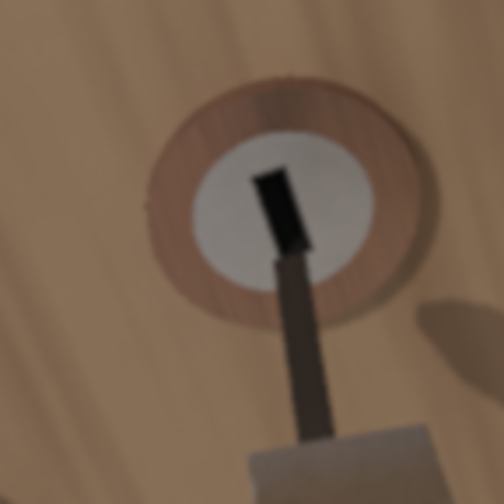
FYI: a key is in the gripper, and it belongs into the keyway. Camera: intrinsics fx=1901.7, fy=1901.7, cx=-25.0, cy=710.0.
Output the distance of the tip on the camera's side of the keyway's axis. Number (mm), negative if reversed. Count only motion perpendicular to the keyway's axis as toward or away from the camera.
0.1
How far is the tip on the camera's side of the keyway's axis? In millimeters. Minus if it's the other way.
0.1
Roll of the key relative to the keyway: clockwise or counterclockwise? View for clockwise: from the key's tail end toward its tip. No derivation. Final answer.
Clockwise
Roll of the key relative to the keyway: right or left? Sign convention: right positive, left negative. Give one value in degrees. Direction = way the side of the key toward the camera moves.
11
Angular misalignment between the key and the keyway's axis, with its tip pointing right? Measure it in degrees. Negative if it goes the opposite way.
-1
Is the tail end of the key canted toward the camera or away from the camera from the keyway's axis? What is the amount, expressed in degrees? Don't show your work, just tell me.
Away, 3°
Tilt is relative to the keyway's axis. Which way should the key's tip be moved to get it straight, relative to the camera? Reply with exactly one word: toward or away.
away
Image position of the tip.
(290, 274)
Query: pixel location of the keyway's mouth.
(282, 214)
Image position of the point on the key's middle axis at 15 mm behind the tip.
(310, 406)
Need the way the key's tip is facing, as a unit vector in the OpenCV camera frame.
[0.02, -0.74, 0.67]
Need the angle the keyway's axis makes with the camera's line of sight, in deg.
31°
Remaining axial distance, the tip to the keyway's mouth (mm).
8.5 mm
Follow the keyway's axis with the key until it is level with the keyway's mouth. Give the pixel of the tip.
(282, 213)
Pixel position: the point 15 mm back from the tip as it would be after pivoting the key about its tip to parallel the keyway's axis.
(306, 397)
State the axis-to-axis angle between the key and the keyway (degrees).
3°
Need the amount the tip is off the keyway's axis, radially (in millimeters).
0.1 mm
